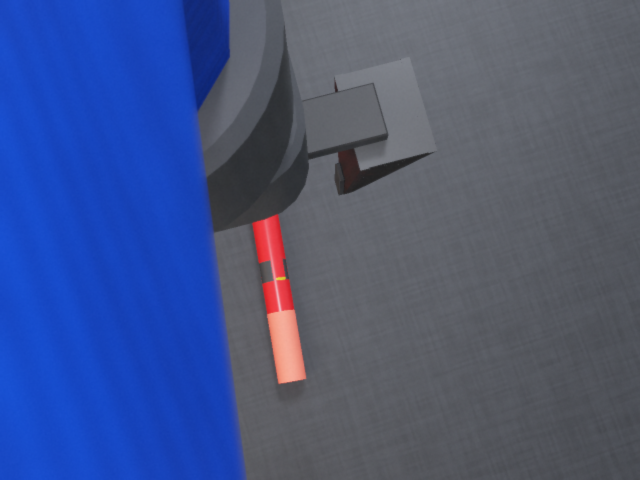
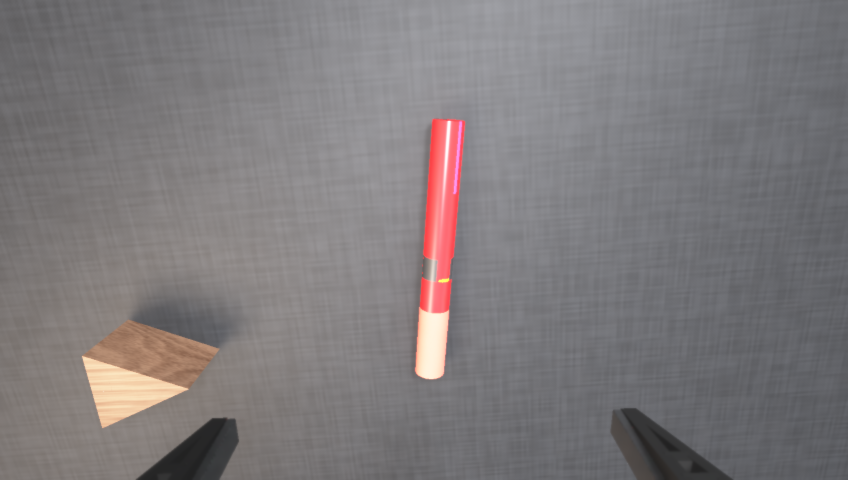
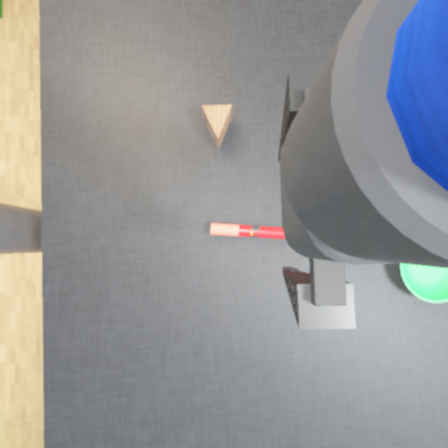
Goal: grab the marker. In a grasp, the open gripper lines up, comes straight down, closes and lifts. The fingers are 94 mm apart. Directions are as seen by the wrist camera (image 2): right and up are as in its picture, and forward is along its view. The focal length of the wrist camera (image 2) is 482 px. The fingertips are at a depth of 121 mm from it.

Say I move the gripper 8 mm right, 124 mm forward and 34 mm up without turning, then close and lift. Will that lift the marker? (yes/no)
no

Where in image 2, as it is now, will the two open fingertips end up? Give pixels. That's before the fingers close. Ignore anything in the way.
[348, 267] and [533, 263]

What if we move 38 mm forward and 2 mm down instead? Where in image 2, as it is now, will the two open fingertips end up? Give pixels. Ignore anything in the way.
[282, 389] and [566, 383]

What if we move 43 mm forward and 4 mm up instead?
[286, 369] and [562, 362]

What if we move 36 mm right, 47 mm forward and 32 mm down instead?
[392, 467] and [660, 460]

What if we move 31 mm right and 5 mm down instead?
[361, 447] and [733, 438]

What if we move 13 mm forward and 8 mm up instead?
[256, 383] and [592, 375]

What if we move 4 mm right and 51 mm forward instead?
[303, 372] and [565, 366]

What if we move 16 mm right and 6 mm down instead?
[301, 452] and [674, 443]
